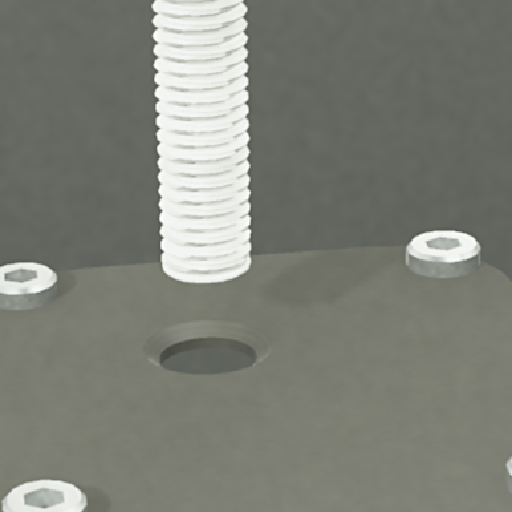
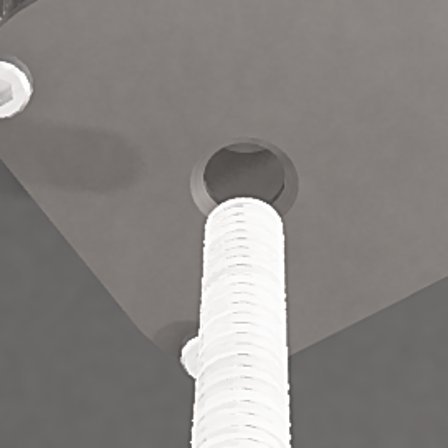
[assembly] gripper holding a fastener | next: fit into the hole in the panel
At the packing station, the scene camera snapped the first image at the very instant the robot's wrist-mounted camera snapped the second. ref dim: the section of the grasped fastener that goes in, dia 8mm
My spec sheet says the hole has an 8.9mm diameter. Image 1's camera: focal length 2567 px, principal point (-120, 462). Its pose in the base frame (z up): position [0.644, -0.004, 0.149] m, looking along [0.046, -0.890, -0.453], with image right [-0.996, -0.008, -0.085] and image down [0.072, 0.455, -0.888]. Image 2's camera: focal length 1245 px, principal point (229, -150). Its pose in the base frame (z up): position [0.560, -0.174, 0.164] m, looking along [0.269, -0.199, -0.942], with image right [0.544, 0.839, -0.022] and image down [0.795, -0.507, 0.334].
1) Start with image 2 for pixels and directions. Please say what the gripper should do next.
It's lined up and straight, so guide it straight in.
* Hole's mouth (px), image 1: (207, 346)
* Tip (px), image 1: (206, 266)
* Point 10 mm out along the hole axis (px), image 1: (204, 244)
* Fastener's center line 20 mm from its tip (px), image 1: (200, 51)
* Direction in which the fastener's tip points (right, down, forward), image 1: [0.08, 0.89, 0.46]
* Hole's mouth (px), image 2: (244, 184)
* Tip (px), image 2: (244, 228)
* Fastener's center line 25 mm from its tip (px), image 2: (241, 417)
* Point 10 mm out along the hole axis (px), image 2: (243, 243)
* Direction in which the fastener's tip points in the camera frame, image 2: [0.02, -0.33, 0.94]
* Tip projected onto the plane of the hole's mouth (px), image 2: (245, 182)
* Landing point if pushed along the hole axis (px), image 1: (208, 347)
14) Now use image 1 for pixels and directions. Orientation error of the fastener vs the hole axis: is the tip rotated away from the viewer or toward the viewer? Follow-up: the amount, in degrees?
0 deg
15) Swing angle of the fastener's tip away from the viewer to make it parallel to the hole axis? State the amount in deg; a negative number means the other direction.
0
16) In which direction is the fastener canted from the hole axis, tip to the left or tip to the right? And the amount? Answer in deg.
0 deg
